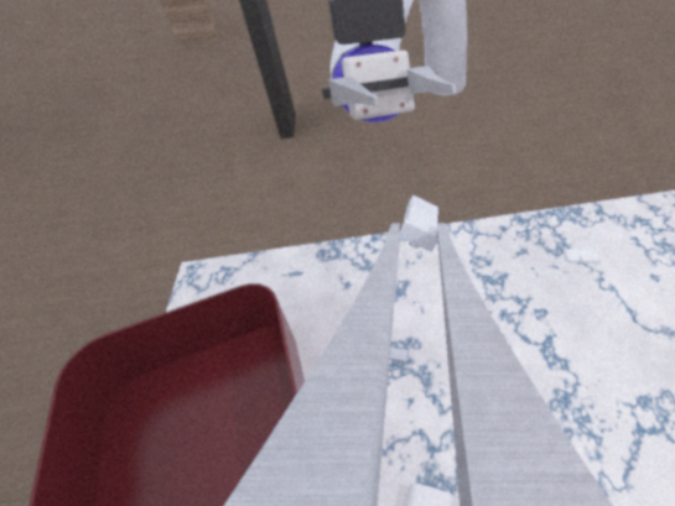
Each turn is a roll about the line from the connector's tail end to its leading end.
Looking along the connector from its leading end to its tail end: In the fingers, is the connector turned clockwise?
No
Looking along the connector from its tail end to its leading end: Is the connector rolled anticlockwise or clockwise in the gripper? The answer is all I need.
Clockwise
